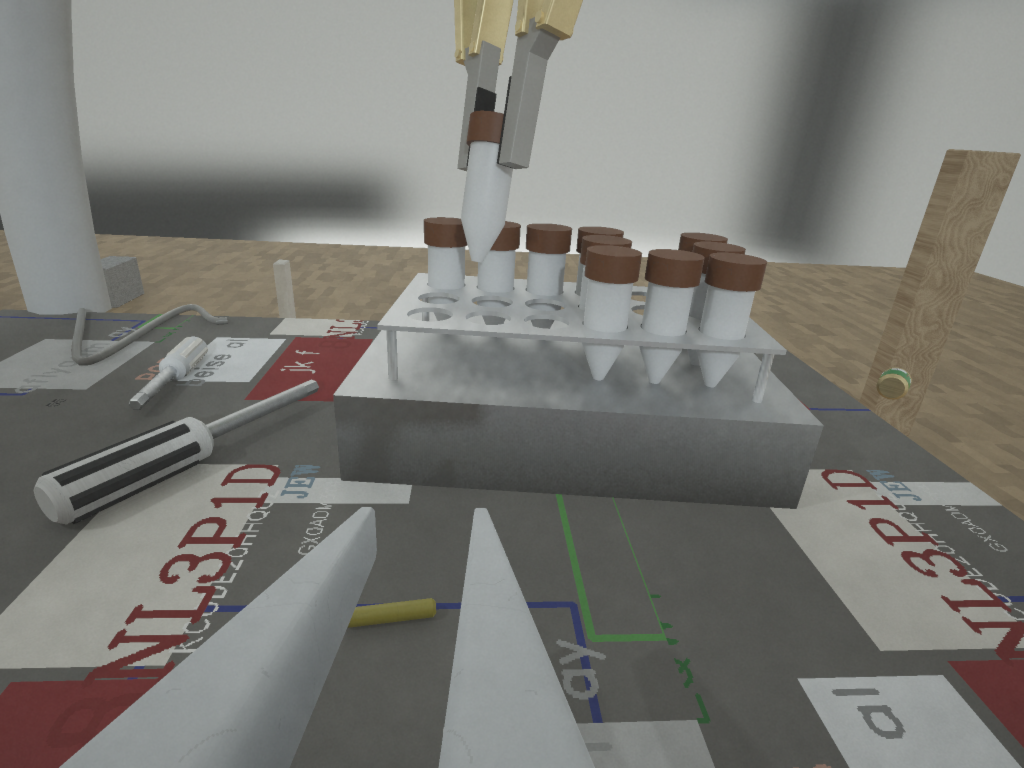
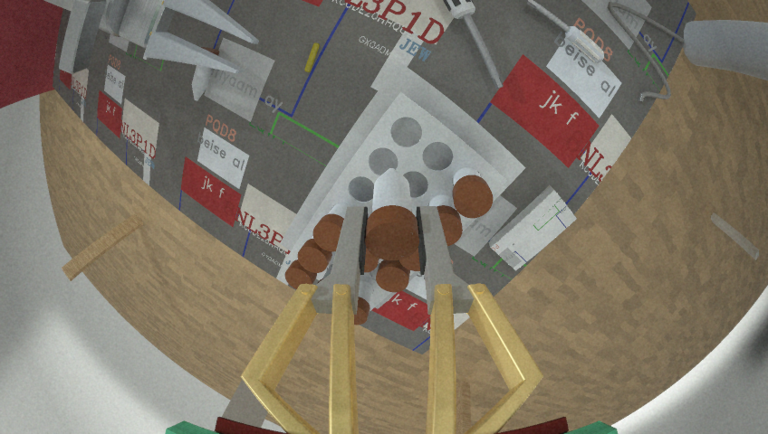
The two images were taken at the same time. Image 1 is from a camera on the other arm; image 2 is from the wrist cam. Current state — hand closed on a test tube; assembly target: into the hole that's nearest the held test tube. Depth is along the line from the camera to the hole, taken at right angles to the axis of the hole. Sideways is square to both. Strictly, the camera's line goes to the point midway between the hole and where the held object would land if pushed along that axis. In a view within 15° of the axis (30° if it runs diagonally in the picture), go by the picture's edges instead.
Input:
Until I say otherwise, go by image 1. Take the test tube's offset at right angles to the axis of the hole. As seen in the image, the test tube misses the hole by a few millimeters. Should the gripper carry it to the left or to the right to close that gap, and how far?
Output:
To the right, 7 mm
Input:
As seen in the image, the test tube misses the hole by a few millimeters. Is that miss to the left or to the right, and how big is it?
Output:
To the left, 7 mm
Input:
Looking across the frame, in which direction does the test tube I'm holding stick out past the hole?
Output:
To the left.
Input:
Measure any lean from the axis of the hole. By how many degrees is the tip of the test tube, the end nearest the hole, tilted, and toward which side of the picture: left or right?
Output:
7° to the left
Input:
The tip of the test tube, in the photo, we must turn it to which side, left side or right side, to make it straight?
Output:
right
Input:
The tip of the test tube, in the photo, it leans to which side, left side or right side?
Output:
left
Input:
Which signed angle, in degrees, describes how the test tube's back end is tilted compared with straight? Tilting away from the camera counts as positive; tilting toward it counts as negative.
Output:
+14°
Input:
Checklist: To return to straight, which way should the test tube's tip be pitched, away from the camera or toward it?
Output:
The tip should be pitched 14° away from the camera.
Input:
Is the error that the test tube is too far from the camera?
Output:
Yes
